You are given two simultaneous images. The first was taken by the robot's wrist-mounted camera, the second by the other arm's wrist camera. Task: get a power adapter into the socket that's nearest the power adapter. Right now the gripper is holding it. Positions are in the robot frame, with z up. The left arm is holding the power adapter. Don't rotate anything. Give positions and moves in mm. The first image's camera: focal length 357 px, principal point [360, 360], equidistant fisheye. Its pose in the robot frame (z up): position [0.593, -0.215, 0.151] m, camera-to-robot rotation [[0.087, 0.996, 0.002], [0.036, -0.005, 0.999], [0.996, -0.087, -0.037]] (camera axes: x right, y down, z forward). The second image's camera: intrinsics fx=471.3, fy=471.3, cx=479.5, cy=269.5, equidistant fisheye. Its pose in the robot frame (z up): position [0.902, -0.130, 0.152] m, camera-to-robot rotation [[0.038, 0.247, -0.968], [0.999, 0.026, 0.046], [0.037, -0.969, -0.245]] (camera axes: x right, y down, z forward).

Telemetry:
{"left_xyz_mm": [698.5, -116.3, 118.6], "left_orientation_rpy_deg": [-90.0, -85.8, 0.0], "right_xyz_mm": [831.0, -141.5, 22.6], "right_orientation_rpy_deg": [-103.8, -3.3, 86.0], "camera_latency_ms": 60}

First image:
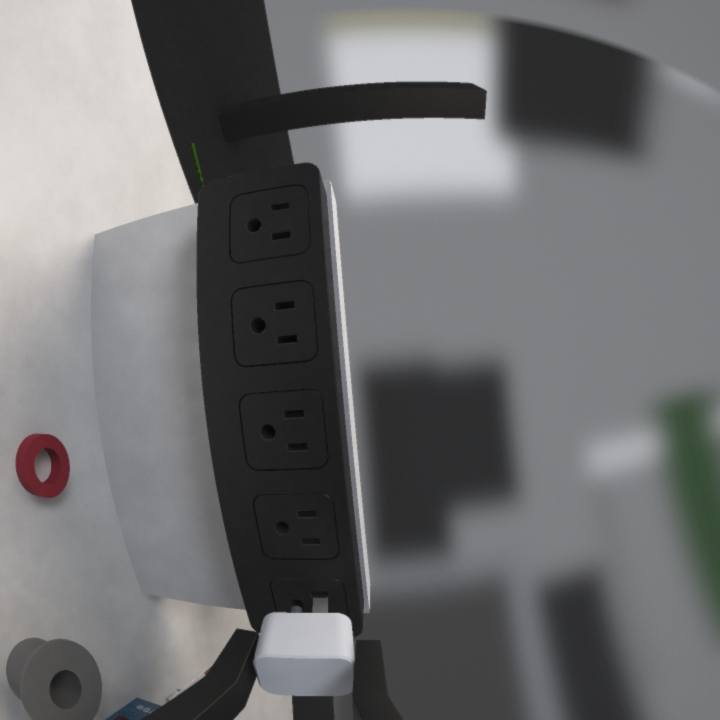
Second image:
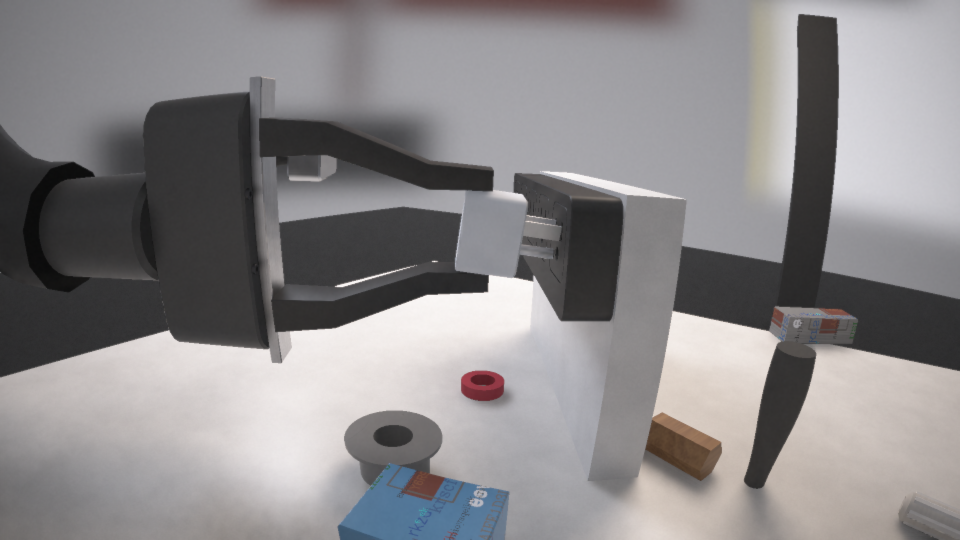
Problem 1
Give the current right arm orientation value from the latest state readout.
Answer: [-103.8, -3.3, 86.0]
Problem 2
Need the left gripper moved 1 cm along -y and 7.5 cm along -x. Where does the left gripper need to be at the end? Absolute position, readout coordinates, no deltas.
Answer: [623.5, -126.3, 118.6]
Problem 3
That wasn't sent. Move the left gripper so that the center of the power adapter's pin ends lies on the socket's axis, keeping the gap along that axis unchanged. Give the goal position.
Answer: [696.9, -116.3, 118.7]
